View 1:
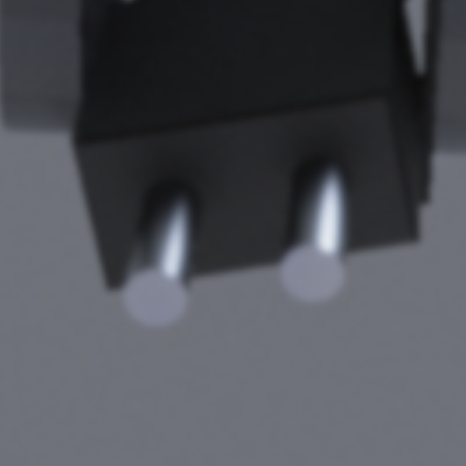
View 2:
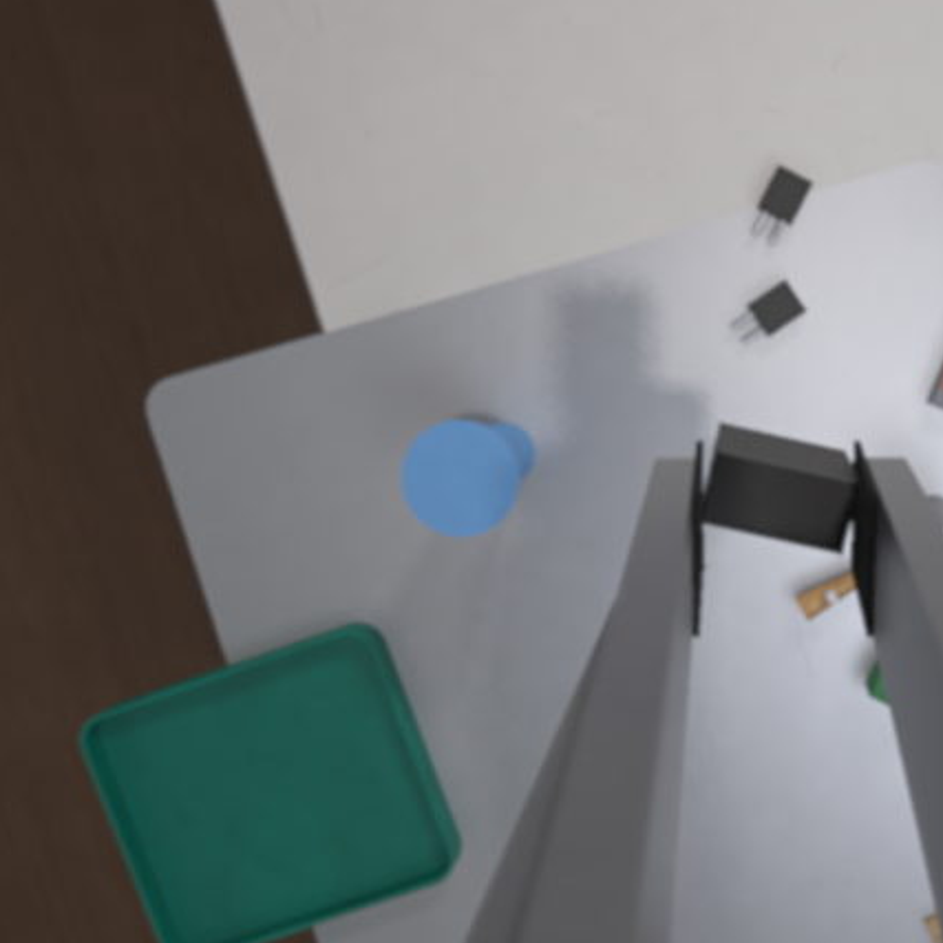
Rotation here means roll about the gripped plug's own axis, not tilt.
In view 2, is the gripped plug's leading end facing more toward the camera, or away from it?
away
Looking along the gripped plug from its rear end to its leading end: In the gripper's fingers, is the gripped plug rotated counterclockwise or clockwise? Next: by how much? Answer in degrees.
13° clockwise
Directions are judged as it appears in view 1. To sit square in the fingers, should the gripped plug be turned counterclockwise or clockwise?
clockwise
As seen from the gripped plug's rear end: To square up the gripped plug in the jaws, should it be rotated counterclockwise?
yes
